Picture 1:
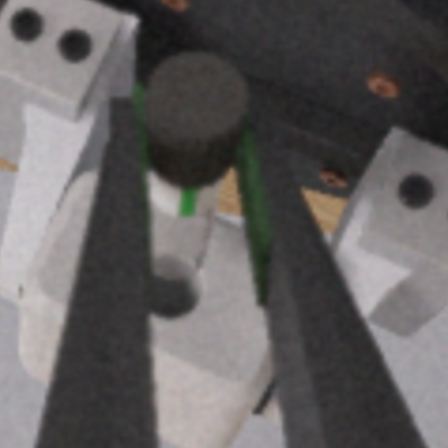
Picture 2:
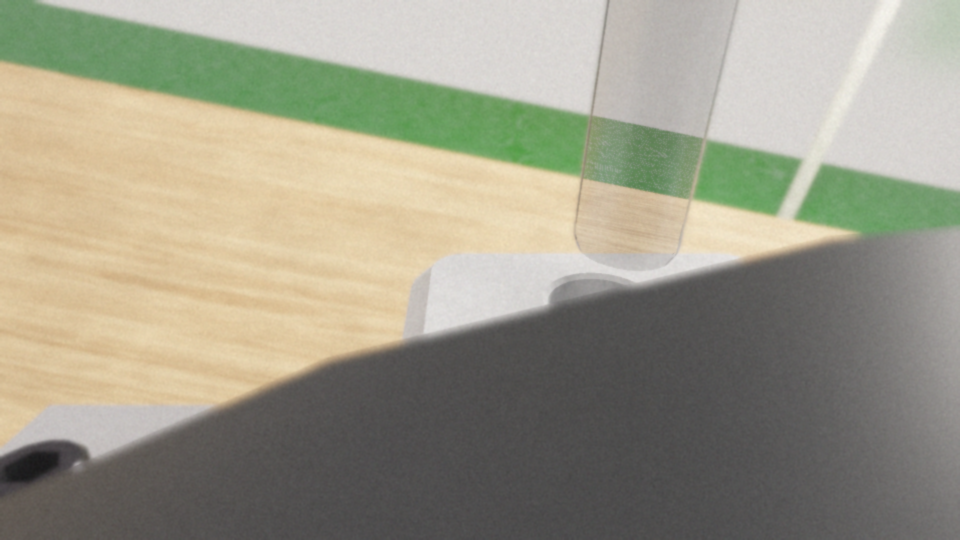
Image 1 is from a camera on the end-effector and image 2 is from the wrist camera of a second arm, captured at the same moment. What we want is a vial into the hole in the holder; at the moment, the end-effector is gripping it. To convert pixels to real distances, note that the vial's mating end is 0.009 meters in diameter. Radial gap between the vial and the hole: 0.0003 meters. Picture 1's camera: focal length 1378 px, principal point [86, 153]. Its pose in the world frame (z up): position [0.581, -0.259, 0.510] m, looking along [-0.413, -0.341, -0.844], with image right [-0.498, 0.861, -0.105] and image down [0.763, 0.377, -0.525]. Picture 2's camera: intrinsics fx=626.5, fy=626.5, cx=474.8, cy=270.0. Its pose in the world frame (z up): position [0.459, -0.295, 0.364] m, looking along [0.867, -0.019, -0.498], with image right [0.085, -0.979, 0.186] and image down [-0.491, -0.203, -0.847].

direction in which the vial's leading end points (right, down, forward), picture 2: [-0.06, 0.88, 0.48]
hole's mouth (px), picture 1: [169, 285]
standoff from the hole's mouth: 6.6 mm
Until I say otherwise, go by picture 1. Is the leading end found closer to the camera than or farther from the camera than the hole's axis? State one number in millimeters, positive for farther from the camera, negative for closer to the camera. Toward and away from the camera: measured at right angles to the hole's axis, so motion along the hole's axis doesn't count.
+2.2
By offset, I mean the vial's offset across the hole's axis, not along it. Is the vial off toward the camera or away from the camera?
away from the camera
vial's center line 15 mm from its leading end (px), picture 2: [658, 66]
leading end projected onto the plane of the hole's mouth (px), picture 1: [168, 270]
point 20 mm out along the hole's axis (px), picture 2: [624, 82]
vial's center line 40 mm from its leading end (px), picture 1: [194, 114]
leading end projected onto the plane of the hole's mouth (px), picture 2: [615, 313]
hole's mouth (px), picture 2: [599, 300]
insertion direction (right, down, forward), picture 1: [-0.06, 0.45, 0.89]
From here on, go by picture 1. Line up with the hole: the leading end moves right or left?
right
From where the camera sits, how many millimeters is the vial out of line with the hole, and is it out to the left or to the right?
0.8 mm, to the left
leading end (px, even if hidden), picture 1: [174, 252]
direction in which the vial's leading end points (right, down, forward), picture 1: [0.00, 0.46, 0.89]
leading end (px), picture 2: [623, 248]
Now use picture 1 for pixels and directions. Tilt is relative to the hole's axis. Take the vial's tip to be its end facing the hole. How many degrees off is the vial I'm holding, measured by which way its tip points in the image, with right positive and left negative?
3°
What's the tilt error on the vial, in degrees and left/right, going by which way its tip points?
3° right
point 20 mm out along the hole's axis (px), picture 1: [187, 230]
